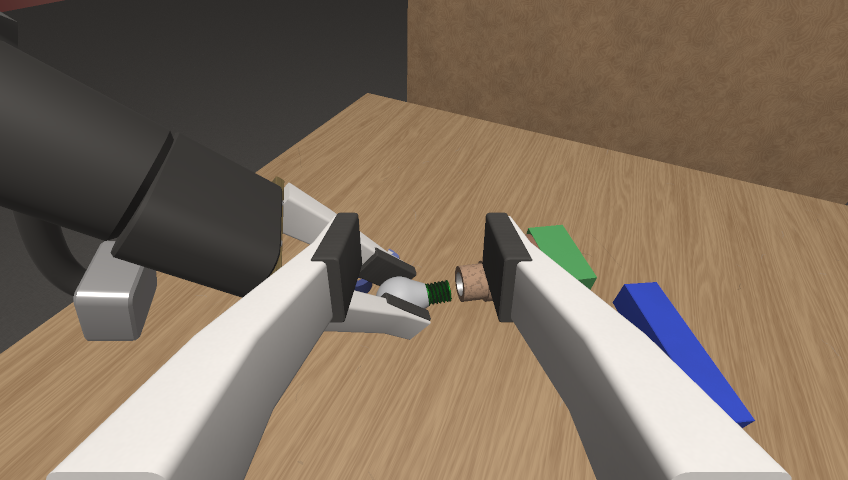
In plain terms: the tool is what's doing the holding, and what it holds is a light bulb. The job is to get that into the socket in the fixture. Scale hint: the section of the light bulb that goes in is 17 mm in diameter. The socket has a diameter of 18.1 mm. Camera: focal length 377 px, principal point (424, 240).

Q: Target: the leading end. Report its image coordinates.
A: (449, 290)
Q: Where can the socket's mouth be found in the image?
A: (459, 283)
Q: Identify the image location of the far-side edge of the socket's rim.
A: (456, 284)
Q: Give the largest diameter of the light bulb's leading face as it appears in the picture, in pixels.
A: 21 px
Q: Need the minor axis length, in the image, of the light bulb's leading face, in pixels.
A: 3 px
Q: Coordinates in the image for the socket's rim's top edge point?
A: (457, 271)
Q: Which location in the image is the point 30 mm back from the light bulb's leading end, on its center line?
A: (408, 298)
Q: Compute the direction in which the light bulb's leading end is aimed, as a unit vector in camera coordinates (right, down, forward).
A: [0.98, -0.17, 0.12]
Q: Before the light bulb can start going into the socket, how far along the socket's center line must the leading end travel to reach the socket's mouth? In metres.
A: 0.0089 m
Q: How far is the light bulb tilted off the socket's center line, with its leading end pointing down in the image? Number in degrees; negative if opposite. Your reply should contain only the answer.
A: -4
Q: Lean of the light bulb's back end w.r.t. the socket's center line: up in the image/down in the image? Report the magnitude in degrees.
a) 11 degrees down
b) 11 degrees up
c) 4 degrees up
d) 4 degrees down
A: d
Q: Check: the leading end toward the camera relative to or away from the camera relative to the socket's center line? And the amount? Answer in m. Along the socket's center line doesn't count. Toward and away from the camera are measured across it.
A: Can't tell exactly from this view: somewhere between 0.0090 m toward and 0.0050 m away. A closer look or another angle would help.
